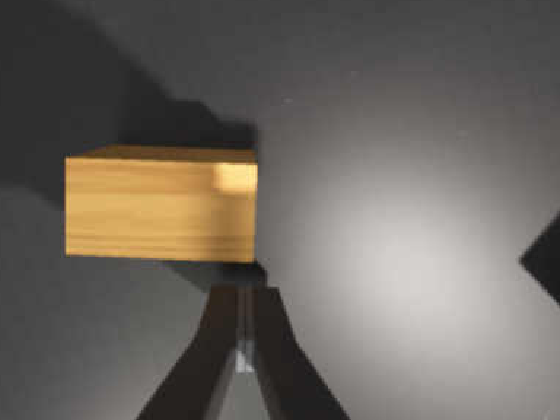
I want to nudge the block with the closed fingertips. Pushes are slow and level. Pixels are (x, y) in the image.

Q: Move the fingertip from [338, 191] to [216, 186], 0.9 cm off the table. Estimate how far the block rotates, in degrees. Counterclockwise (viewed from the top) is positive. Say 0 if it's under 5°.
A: 0
